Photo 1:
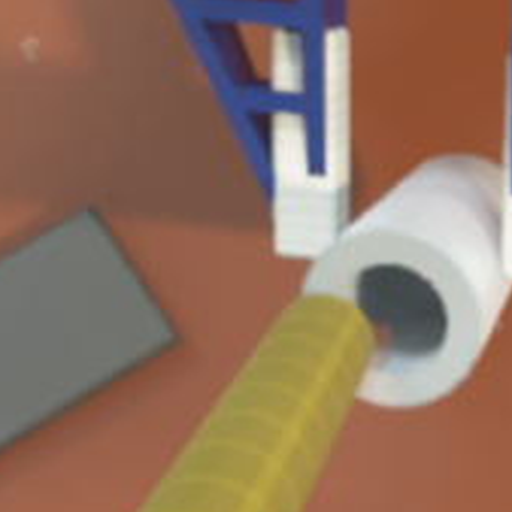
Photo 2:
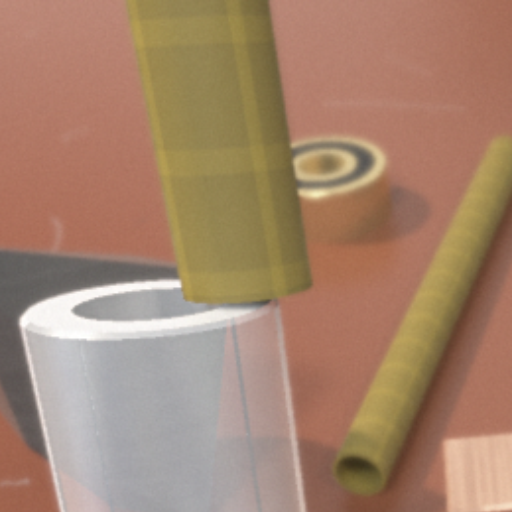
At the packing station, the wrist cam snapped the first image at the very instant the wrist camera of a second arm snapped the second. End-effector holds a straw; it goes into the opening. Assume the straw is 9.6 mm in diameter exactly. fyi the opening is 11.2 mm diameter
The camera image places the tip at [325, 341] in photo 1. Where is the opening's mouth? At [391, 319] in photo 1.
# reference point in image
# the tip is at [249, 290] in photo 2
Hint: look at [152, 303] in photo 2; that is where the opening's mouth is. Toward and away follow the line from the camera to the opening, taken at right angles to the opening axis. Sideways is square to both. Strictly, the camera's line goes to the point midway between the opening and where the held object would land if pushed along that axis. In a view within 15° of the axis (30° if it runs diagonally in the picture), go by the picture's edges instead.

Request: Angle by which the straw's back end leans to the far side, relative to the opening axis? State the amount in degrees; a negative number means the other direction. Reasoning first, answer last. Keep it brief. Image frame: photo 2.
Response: Tip at [249, 290]
10 mm back along its center line: [225, 154]
If it were straight, that would be at [230, 155]
The difference has a component of 0.6 px to the far side
At about 1.56 px/mm, that's 0.6 / 1.56 = 0.4 mm
Its back end leans asin(0.4 / 10) = 2° that way, so its tip points to the near side
Answer: 2
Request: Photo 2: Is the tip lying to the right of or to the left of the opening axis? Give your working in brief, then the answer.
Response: Tip at [249, 290], opening at [152, 303]
Gap along the axis ≈ 0.4 mm
Pushed straight in, it lands at [249, 295]
Its miss has a component of 97.3 px right
Scale that way ≈ 13.97 px/mm
Offset = 97.3 / 13.97 = 7.0 mm
Answer: Right
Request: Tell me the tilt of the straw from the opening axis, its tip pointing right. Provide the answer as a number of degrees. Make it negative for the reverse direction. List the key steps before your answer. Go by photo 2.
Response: Tip at [249, 290]
10 mm back along its center line: [225, 154]
If it were straight, that would be at [230, 155]
The difference has a component of 5.0 px left
At about 14.3 px/mm, that's 5.0 / 14.3 = 0.3 mm
Its back end leans asin(0.3 / 10) = 2° that way, so its tip points right
Answer: 2
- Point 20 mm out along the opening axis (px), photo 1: [358, 363]
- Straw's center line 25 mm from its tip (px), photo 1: [286, 408]
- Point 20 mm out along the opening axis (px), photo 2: [103, 12]
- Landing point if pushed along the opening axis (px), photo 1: [325, 340]
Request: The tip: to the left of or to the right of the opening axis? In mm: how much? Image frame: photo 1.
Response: 6.7 mm left
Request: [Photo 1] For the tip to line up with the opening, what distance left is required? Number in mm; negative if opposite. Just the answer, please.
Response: -6.7
